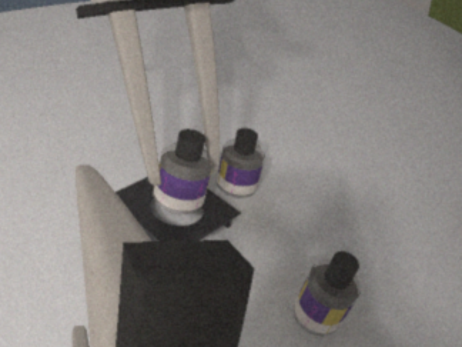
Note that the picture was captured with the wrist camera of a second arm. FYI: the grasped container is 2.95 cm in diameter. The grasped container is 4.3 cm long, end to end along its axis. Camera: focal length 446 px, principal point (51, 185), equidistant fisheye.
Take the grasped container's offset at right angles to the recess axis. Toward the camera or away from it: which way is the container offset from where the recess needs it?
Toward

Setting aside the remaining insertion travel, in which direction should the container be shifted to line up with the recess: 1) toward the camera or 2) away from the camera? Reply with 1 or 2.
2

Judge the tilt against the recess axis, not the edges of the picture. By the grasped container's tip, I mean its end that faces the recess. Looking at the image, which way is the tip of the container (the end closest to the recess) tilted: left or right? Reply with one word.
left

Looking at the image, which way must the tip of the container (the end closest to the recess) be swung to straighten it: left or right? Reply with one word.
right

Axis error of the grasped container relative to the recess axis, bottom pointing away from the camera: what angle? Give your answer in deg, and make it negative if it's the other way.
-3

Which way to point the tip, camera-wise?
Away from the camera.
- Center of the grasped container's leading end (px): (177, 200)
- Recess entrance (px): (177, 206)
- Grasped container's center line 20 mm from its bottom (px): (184, 172)
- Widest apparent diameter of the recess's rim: 54 px
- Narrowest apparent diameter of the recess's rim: 36 px
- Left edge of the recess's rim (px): (150, 202)
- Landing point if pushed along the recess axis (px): (175, 213)
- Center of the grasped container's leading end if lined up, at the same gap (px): (178, 193)
